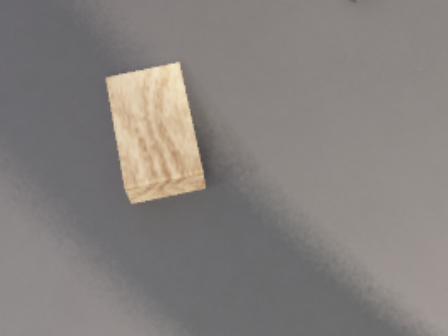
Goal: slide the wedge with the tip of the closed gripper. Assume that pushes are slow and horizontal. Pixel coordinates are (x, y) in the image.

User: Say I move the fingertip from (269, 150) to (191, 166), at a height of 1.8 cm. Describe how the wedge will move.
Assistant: It slides, and turns clockwise by about 20° (seen from above).

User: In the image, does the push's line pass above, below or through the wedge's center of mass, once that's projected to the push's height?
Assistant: Below it

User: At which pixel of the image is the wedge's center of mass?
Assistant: (157, 144)

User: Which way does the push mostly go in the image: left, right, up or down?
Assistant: left
